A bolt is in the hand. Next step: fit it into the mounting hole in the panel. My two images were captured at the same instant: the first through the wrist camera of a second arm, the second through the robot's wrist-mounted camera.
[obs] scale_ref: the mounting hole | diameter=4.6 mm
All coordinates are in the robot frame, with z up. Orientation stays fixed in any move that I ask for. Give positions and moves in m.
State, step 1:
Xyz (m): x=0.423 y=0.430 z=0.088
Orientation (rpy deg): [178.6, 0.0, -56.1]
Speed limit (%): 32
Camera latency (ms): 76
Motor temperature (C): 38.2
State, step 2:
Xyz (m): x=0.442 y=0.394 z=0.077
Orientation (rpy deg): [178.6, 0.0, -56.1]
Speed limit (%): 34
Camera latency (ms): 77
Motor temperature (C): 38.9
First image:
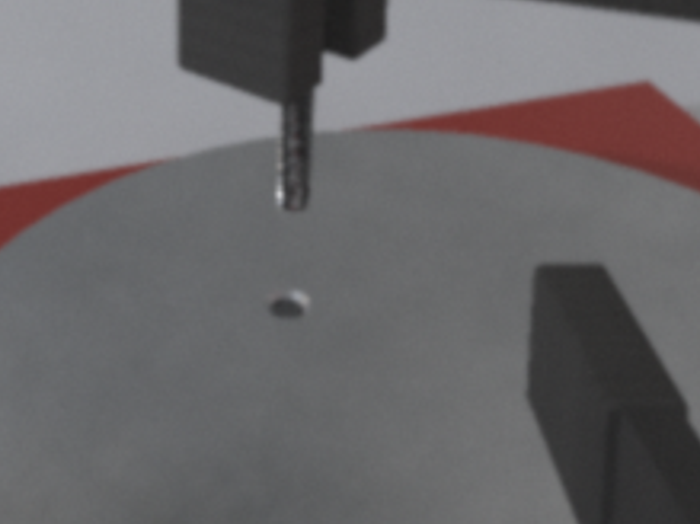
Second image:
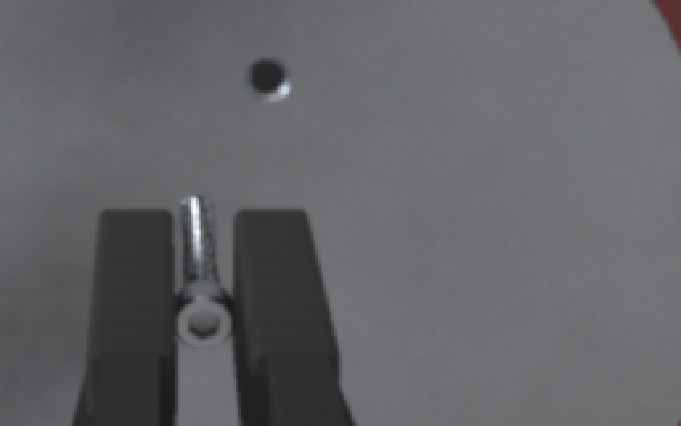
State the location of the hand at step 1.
x=0.423 y=0.430 z=0.088
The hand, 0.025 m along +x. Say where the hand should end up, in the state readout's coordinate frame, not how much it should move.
x=0.467 y=0.394 z=0.077
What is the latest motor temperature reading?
38.9 C
